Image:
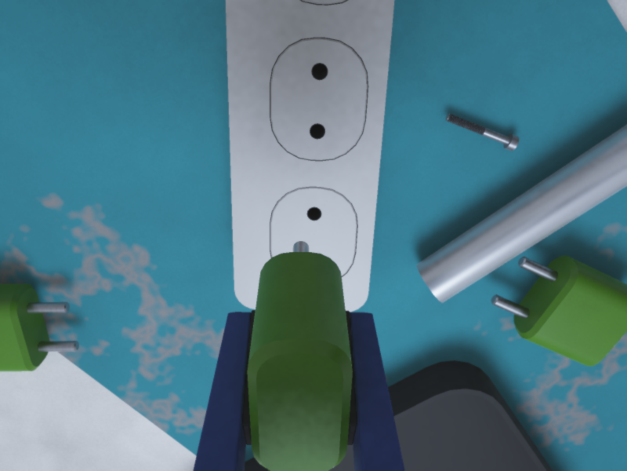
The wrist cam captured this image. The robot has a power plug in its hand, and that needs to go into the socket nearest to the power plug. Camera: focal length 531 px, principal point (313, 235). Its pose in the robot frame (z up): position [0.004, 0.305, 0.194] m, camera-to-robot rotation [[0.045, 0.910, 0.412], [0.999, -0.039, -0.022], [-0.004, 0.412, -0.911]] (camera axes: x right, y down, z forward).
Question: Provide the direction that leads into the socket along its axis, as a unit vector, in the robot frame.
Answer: [0.00, 0.00, -1.00]

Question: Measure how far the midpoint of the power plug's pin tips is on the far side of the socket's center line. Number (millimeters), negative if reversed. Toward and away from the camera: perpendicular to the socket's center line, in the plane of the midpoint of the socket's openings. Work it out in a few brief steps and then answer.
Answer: Tip at (300, 276), socket at (313, 238)
Gap along the axis ≈ 43.6 mm
Pushed straight in, it lands at (303, 216)
Its miss has a component of 21.1 px closer to the camera
Scale that way ≈ 2.57 px/mm
Offset = 21.1 / 2.57 = 8.2 mm
=> -8.2

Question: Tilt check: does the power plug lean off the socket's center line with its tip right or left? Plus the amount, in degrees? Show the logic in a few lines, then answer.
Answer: Tip at (300, 276)
50 mm back along its center line: (299, 416)
If it were straight, that would be at (294, 401)
The difference has a component of 5.9 px right
At about 5.12 px/mm, that's 5.9 / 5.12 = 1.2 mm
Its back end leans asin(1.2 / 50) = 1° that way, so its tip points left
=> Left, 1°

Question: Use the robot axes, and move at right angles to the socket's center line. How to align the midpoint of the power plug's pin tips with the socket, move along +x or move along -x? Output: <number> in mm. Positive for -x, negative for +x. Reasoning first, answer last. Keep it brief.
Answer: Move right ≈ 3.6 mm, along [0.08, 1.00, 0.00]
Move farther from the camera ≈ 8.2 mm, along [1.00, -0.08, 0.00]
x: 3.6 × 0.08 + 8.2 × 1.0 = 8.5 mm
=> -8.5

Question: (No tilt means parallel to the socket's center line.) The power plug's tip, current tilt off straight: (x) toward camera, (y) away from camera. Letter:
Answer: x

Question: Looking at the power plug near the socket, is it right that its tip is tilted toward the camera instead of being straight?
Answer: Yes

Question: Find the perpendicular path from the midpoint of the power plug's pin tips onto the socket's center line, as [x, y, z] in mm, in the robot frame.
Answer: [8.5, 3.0, 0.0]
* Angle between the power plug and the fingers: 19°
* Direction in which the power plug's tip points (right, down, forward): [-0.02, -0.48, 0.87]
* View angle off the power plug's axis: 33°
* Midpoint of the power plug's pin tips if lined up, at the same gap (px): (312, 302)
